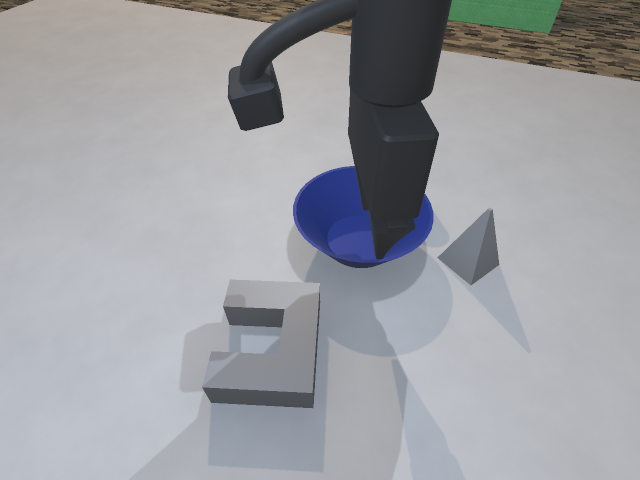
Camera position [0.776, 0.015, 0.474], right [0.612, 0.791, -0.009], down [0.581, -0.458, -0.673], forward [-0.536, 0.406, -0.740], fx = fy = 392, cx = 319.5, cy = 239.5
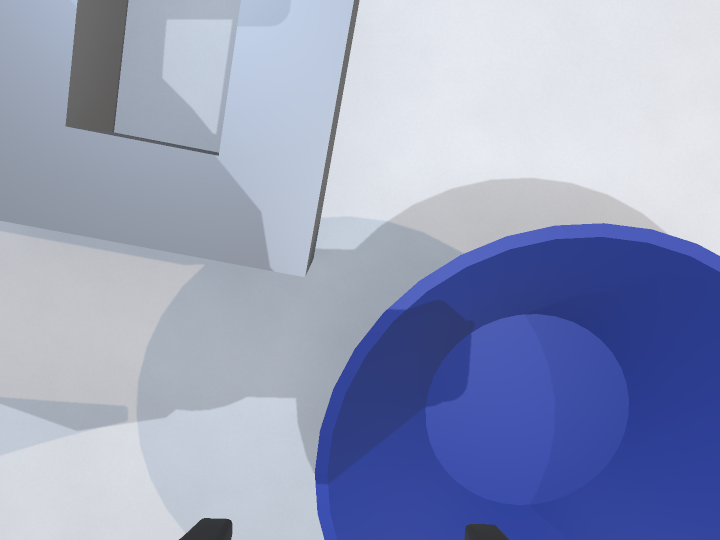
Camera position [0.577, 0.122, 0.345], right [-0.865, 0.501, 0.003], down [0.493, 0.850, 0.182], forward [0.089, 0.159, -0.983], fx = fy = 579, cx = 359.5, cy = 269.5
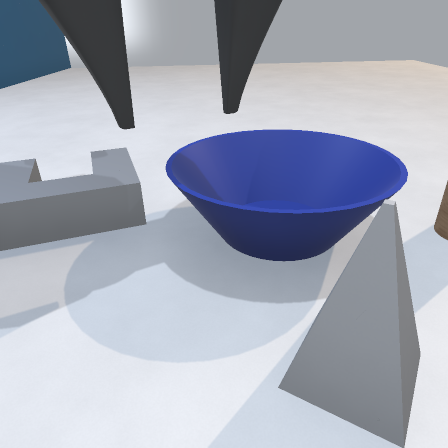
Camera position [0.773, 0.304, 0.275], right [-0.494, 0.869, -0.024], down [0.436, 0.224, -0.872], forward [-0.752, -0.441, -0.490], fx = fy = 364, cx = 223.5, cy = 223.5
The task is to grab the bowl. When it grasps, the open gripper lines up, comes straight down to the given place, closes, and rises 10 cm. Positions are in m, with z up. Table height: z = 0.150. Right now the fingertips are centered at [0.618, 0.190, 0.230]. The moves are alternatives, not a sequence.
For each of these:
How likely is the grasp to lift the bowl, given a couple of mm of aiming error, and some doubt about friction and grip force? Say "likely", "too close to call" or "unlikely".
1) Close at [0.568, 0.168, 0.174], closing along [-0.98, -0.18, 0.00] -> unlikely
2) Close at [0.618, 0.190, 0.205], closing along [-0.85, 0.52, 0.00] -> unlikely
